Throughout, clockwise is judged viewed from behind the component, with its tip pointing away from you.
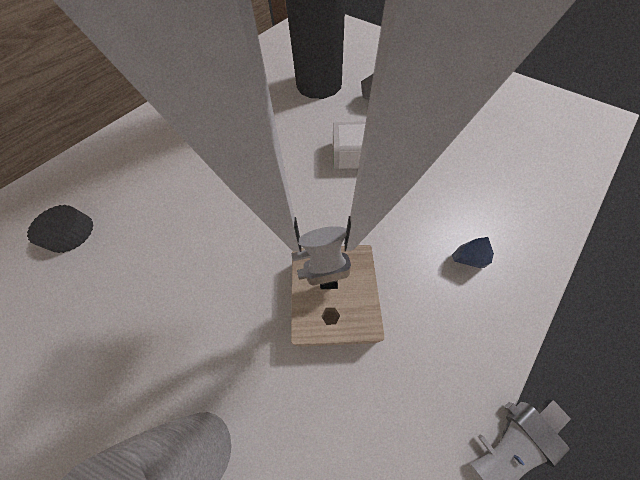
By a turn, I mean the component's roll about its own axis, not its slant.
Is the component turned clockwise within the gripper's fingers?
no
